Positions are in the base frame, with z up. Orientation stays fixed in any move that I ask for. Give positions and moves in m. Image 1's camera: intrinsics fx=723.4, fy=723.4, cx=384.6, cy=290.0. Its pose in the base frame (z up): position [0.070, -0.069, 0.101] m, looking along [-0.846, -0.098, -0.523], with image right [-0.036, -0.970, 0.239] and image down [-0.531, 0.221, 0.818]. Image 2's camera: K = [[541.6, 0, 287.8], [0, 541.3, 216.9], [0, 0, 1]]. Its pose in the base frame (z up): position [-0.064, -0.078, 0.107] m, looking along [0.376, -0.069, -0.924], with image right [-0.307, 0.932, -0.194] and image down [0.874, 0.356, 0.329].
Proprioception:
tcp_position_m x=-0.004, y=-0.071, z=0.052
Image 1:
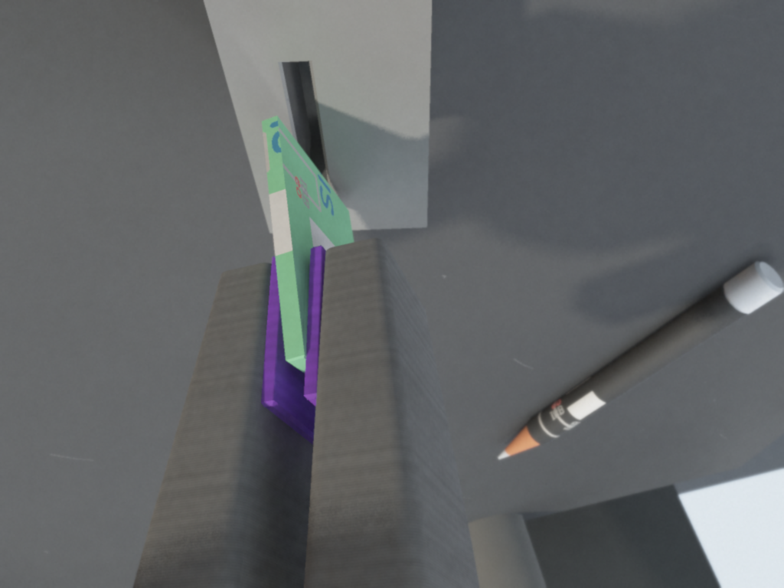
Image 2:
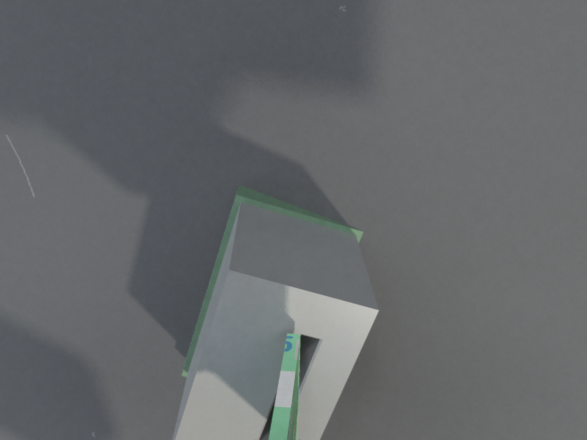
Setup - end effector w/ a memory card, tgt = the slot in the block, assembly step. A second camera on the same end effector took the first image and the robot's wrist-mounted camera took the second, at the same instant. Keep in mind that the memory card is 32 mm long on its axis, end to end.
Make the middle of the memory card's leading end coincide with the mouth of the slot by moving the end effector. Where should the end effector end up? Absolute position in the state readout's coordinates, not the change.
x=-0.001, y=-0.072, z=0.049
